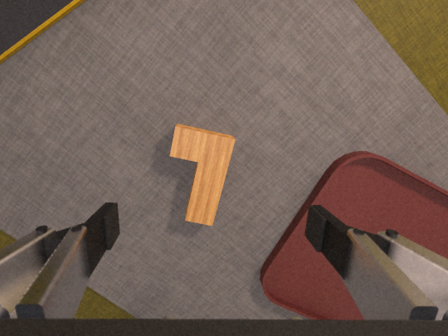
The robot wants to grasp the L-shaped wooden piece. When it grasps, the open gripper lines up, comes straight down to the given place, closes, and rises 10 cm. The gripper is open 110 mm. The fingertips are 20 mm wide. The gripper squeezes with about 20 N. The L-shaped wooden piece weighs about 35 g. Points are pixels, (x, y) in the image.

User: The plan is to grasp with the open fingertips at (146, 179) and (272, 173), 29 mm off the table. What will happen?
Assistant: The fingers miss it, and close on air.
